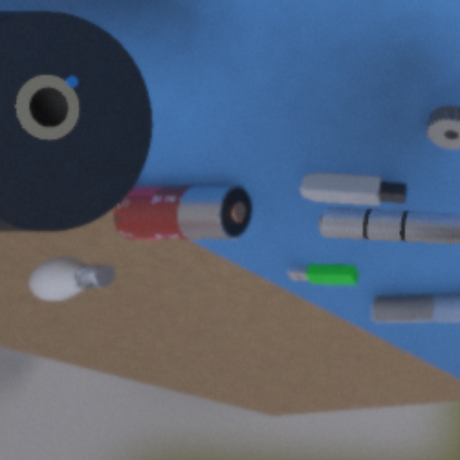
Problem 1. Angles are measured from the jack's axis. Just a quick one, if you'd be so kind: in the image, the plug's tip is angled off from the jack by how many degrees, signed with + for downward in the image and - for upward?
-3°
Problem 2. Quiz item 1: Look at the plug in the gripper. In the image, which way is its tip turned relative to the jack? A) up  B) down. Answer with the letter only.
A
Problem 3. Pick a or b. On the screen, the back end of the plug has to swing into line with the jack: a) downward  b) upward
b
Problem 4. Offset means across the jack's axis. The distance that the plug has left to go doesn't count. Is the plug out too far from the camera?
Yes
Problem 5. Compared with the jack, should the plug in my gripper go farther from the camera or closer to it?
It should go closer to the camera.
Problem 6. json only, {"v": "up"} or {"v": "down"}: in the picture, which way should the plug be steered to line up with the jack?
{"v": "up"}
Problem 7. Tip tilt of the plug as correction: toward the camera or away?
As correction, the tip should be tilted 5° away from the camera.
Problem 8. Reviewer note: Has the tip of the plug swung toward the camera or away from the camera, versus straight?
The tip has swung 5° toward the camera.
